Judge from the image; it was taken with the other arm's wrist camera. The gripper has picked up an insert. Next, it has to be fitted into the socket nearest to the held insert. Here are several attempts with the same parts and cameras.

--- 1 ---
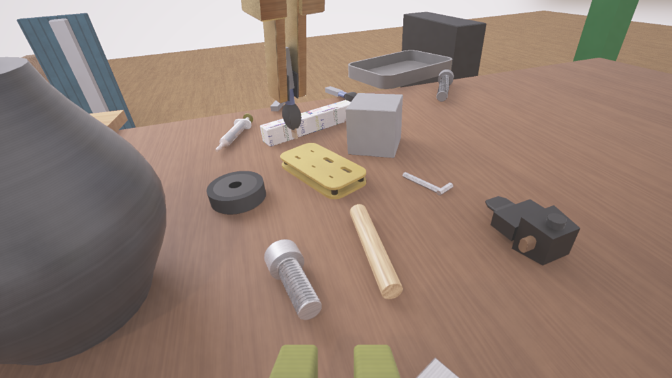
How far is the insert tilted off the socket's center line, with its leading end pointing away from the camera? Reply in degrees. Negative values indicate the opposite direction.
0
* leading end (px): (295, 137)

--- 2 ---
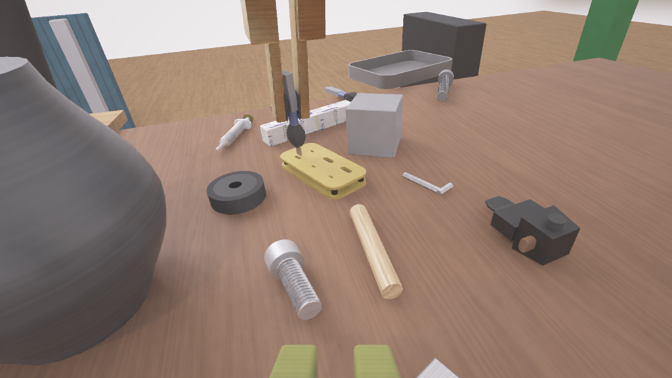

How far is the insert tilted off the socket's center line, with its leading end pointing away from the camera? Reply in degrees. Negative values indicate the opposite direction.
6
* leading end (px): (299, 154)

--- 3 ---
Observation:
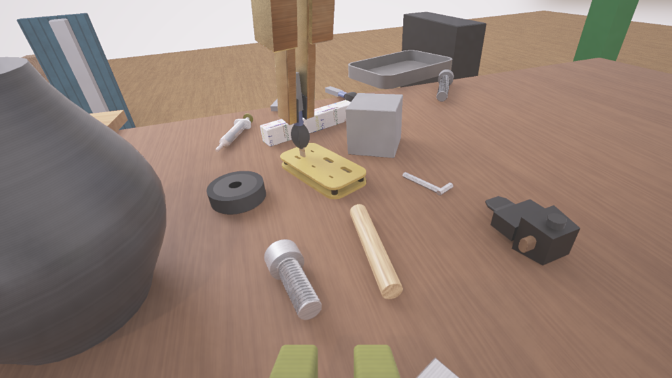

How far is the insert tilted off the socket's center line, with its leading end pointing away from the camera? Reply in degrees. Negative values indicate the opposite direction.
0
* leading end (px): (302, 156)

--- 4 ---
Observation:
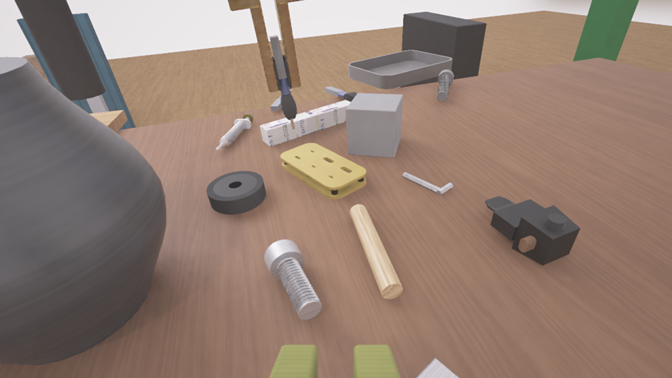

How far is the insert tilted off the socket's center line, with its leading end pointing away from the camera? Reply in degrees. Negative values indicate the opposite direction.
-1
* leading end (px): (293, 128)

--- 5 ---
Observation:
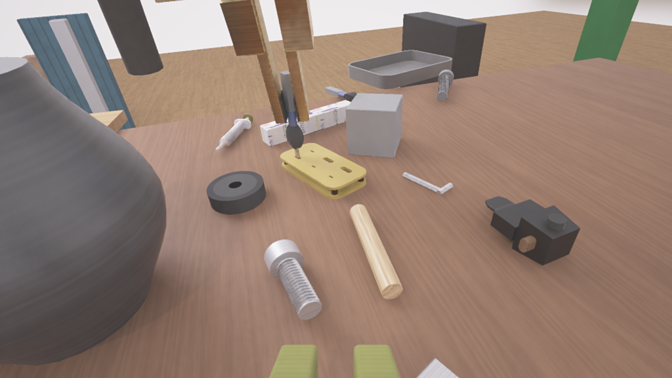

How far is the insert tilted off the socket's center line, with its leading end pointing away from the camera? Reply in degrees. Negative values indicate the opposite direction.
0
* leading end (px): (297, 156)

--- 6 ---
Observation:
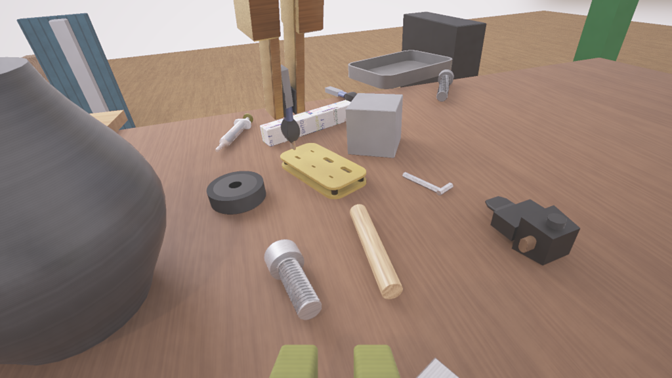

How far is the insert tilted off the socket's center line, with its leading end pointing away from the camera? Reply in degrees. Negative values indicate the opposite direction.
12
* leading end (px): (293, 148)
